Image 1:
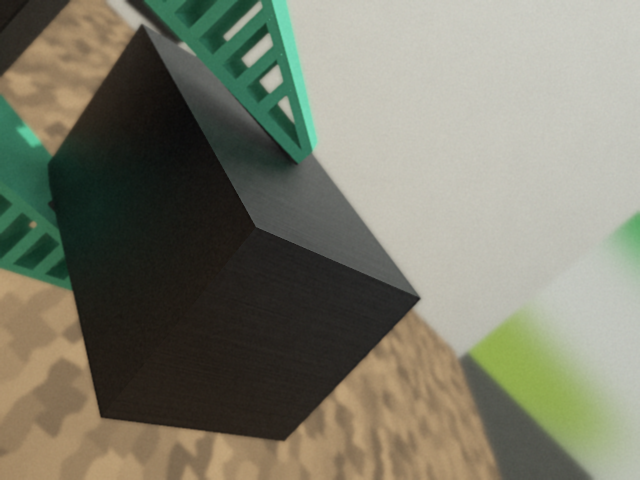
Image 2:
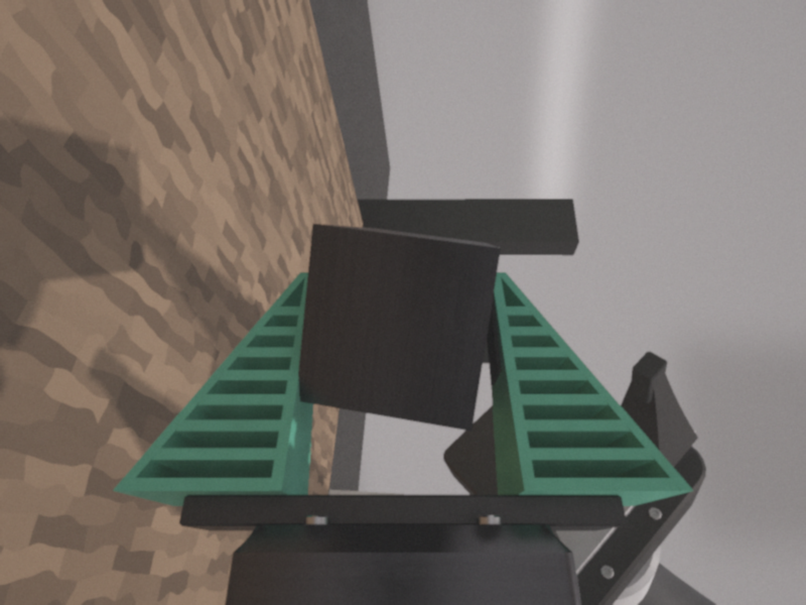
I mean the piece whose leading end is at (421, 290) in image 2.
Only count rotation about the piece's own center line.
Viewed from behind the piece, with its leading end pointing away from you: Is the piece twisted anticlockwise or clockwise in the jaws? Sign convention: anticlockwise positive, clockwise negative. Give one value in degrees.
-7
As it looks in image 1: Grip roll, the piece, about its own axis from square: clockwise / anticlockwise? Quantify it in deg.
7 degrees anticlockwise
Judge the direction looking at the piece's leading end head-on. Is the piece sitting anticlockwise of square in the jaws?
yes
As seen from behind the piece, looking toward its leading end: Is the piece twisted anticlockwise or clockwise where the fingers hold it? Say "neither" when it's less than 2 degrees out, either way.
clockwise
